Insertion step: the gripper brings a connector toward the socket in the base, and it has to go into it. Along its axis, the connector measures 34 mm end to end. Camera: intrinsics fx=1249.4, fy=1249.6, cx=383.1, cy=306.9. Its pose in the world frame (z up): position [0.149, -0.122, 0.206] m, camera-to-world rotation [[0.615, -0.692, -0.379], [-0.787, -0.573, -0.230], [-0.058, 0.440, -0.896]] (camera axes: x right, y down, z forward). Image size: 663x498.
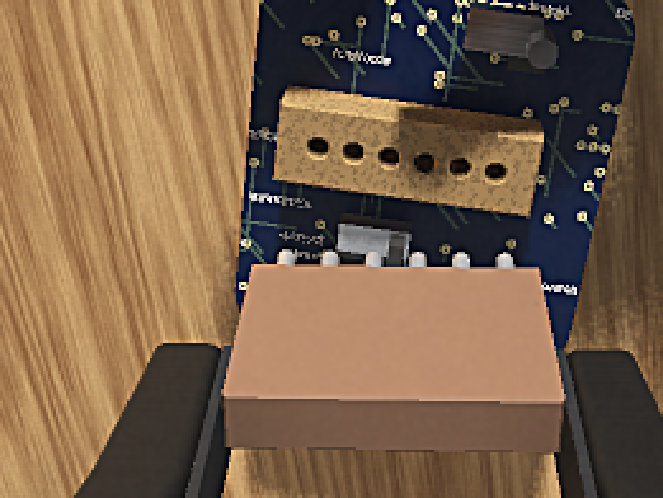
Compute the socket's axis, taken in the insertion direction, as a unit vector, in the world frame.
[0.00, 0.00, -1.00]

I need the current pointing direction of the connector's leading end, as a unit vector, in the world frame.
[0.01, 0.06, -1.00]

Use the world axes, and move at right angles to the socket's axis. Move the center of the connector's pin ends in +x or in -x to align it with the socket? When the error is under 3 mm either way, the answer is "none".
none

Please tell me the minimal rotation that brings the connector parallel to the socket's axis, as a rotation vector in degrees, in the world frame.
[-3, 1, 0]

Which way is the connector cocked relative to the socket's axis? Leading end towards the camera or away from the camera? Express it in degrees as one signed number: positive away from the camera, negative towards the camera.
-2.3

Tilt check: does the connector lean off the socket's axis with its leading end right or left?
Left

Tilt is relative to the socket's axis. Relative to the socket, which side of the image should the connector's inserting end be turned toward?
Right

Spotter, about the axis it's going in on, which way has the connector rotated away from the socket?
Counterclockwise

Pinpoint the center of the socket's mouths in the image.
(406, 161)

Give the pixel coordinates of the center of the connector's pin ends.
(395, 259)

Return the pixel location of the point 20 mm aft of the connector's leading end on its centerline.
(394, 346)

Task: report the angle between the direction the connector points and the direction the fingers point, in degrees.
0.1

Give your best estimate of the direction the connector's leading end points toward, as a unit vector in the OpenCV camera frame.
[0.02, -0.48, 0.88]

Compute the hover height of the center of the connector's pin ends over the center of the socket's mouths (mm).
34.5

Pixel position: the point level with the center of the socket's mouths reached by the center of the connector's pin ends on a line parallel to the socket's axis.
(407, 160)
